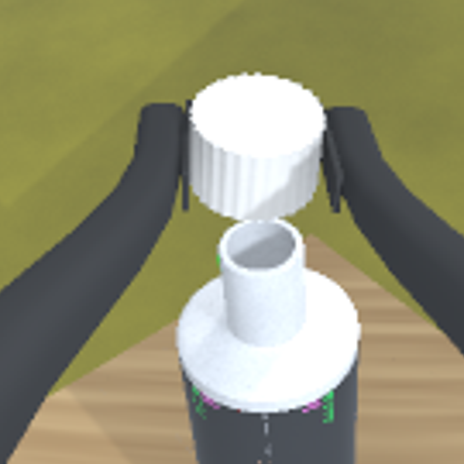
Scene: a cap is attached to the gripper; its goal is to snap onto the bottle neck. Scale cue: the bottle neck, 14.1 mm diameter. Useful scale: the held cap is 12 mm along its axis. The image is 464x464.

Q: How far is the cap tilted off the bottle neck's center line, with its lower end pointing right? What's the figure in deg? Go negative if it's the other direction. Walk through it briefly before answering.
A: Lower end at [253, 177]
10 mm back along its center line: [257, 125]
If it were straight, that would be at [248, 125]
The difference has a component of 8.5 px right
At about 6.92 px/mm, that's 8.5 / 6.92 = 1.2 mm
Its top leans asin(1.2 / 10) = 7° that way, so its lower end points left
Answer: -7
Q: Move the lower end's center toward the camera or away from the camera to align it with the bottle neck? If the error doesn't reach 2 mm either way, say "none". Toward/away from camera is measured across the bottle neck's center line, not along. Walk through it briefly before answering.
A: Lower end at [253, 177], bottle neck at [260, 245]
Gap along the axis ≈ 18.9 mm
Pushed straight on, it lands at [260, 264]
Its miss has a component of 18.9 px toward the camera
Scale that way ≈ 4.33 px/mm
Offset = 18.9 / 4.33 = 4.4 mm
Answer: away
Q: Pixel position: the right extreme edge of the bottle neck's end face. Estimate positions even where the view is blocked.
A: [303, 241]
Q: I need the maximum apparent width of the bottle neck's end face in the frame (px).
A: 85 px
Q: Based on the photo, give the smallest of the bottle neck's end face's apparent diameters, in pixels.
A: 59 px
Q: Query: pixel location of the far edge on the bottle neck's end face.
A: [258, 216]
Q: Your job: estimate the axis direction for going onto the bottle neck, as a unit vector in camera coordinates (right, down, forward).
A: [0.14, 0.81, 0.56]
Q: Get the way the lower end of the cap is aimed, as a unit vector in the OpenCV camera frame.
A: [0.02, 0.82, 0.58]
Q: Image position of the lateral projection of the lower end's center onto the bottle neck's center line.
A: [253, 158]
